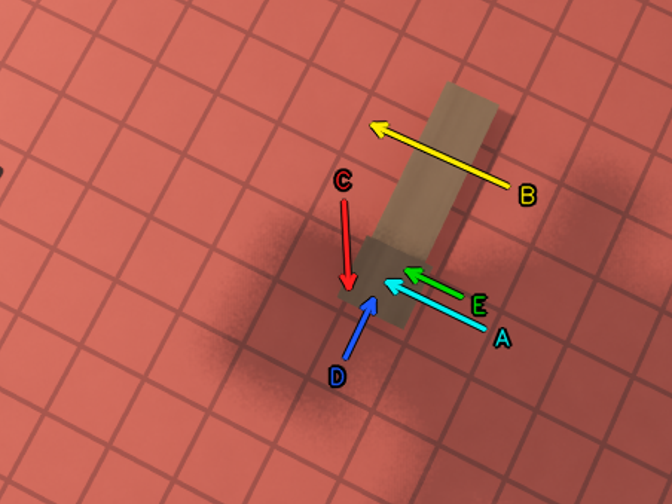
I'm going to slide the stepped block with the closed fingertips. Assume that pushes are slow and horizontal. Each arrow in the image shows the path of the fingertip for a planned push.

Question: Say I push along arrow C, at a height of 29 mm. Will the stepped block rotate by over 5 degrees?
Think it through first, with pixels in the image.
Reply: The push goes from [344, 201] to [348, 287].
In the image, it goes mostly down.
The center of mass is at [406, 233].
The push's line passes left of the center of mass.
Pushing down, left of the center of mass, turns it counterclockwise.
Answer: Yes.
